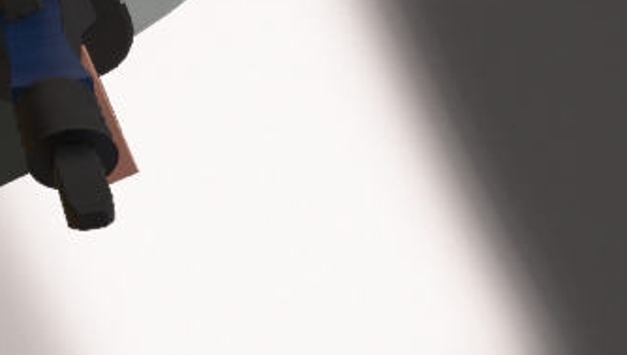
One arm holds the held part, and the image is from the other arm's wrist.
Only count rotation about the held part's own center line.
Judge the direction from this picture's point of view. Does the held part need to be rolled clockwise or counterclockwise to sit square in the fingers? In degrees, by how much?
counterclockwise, 15.8 degrees
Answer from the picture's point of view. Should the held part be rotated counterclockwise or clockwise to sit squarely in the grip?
counterclockwise
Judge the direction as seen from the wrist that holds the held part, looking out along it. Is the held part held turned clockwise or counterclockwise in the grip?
counterclockwise
